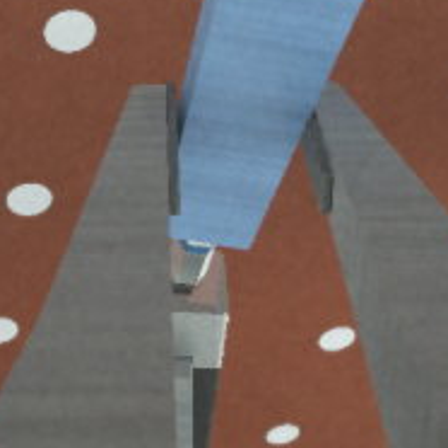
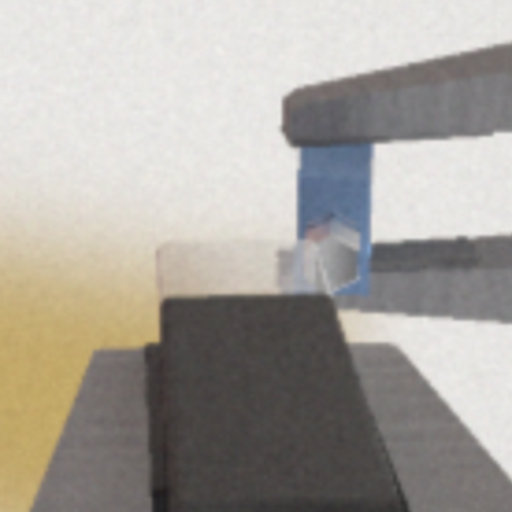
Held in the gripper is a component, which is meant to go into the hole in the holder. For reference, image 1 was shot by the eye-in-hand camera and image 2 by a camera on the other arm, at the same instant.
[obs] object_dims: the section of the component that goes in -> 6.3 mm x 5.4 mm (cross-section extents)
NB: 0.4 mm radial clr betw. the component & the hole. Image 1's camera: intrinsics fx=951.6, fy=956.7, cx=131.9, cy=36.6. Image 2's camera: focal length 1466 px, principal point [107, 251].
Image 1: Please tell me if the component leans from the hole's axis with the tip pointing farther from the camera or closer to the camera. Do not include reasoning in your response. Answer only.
farther

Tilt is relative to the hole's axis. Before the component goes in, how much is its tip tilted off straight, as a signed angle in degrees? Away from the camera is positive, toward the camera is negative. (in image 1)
+8°

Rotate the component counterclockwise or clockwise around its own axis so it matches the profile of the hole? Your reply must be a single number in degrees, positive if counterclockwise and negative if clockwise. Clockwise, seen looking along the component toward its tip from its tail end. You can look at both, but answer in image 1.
0

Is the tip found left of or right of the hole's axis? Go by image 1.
right

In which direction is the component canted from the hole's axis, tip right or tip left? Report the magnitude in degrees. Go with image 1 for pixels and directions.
left, 8°

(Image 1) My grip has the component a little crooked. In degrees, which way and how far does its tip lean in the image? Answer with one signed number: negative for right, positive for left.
8°

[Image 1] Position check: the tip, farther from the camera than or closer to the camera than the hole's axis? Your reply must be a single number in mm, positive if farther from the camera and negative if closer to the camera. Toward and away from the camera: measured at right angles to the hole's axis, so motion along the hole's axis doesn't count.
-10.4

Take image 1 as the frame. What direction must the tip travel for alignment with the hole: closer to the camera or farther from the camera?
farther
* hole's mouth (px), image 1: [178, 279]
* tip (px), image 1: [185, 269]
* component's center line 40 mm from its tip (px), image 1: [254, 66]
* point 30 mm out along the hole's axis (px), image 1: [194, 127]
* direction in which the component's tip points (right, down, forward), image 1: [-0.18, 0.77, 0.61]
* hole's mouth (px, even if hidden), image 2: [235, 317]
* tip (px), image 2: [331, 264]
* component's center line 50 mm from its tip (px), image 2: [337, 164]
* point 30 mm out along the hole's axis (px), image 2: [215, 205]
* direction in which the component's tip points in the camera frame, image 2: [-0.16, 0.26, -0.95]
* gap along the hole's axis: 11.9 mm
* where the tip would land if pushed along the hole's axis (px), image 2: [348, 313]
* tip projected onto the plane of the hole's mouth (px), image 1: [178, 327]

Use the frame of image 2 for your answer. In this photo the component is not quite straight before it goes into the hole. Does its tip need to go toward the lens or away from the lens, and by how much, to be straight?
Away from the lens, 9°

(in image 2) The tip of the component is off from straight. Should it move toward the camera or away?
away
